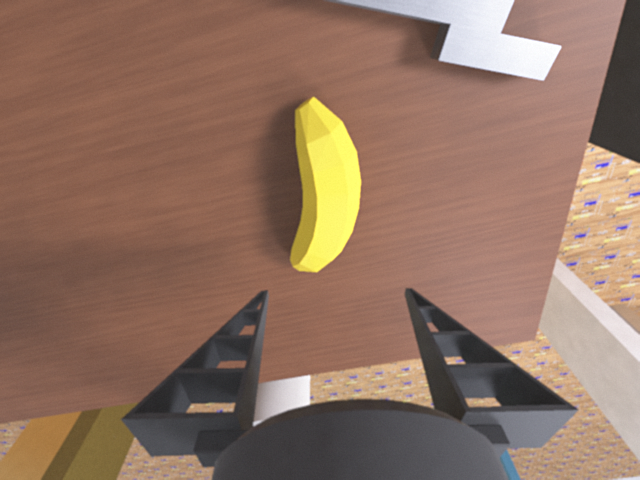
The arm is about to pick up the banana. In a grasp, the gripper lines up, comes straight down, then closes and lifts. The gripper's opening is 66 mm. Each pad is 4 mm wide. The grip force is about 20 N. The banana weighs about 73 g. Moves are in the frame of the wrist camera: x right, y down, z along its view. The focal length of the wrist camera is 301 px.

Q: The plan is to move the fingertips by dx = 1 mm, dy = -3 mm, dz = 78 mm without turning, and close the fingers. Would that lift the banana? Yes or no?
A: No
